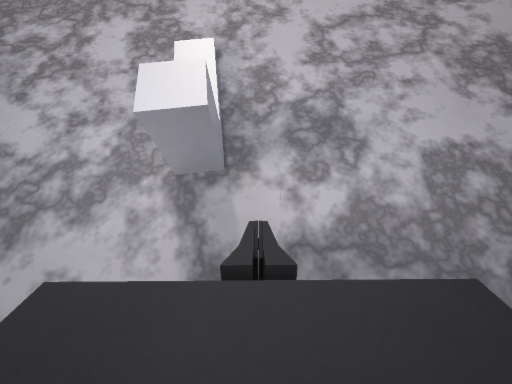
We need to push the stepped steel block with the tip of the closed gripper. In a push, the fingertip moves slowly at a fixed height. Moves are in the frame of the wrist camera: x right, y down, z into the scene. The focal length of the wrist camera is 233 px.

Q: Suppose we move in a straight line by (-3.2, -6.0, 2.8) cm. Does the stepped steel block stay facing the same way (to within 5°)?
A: Yes

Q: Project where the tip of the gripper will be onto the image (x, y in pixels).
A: (208, 132)

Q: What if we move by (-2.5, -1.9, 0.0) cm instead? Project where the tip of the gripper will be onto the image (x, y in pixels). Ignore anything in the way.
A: (211, 196)

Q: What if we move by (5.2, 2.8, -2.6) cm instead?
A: (379, 306)

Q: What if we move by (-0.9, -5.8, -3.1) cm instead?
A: (237, 100)
